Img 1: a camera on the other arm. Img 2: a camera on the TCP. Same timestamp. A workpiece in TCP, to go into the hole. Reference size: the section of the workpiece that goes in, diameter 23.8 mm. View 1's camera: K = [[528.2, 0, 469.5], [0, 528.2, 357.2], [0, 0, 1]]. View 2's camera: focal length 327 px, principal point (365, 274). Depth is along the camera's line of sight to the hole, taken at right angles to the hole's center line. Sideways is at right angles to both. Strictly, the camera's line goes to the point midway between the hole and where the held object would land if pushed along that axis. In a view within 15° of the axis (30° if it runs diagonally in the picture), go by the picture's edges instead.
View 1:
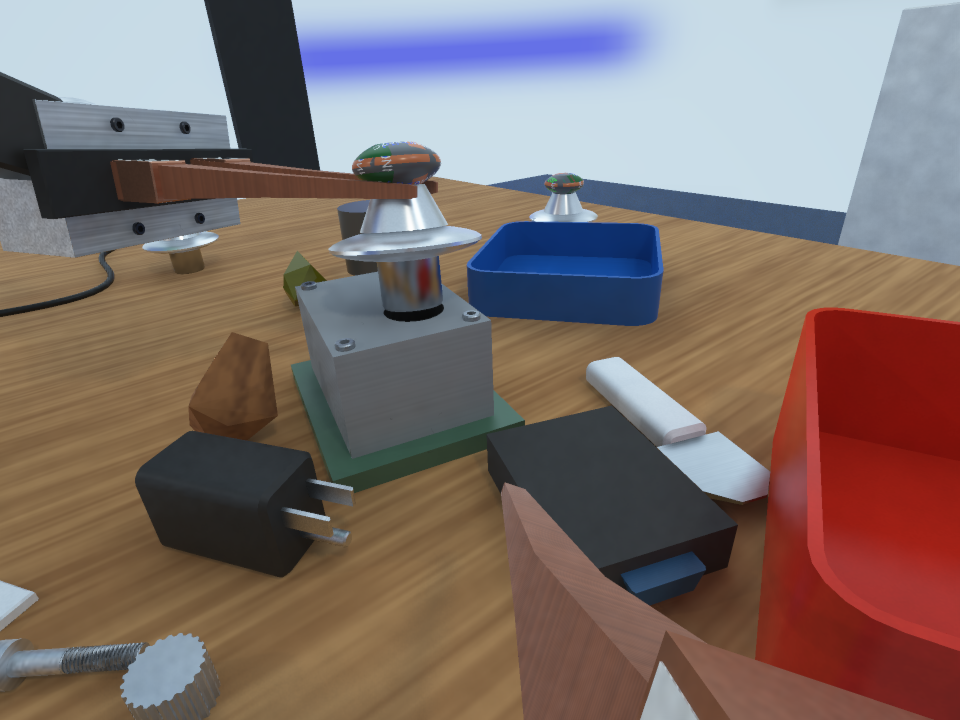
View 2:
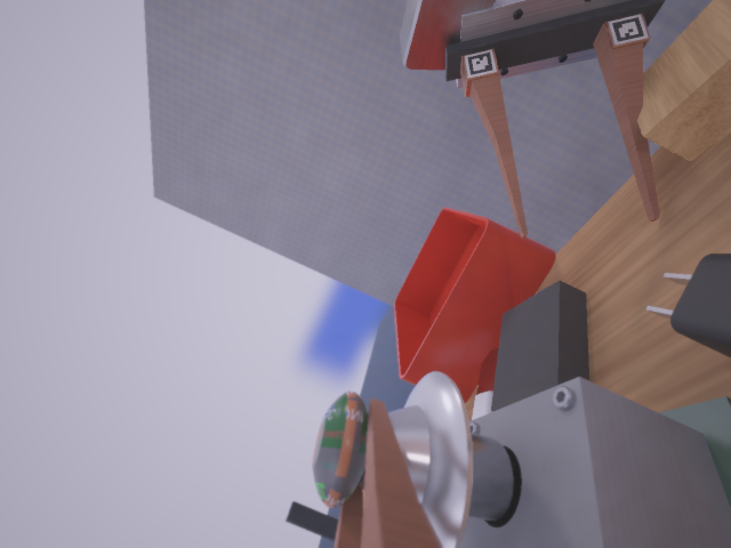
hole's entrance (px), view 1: (413, 309)
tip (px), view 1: (413, 305)
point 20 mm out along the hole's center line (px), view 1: (408, 260)
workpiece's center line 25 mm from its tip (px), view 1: (405, 240)
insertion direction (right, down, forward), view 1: [0.05, 0.89, 0.46]
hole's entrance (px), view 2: (497, 484)
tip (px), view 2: (491, 477)
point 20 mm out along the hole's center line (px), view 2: (443, 460)
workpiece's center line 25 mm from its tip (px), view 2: (421, 462)
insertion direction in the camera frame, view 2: [0.91, 0.42, 0.05]
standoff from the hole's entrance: 2.4 mm
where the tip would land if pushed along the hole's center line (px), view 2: (498, 479)
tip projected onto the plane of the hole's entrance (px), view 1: (413, 310)
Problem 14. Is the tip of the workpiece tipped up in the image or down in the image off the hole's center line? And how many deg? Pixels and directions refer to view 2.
10 degrees up
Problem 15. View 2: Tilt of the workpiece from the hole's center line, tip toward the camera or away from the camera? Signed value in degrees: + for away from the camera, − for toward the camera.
+1
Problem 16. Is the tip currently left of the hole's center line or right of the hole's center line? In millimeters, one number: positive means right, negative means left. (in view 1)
-0.1
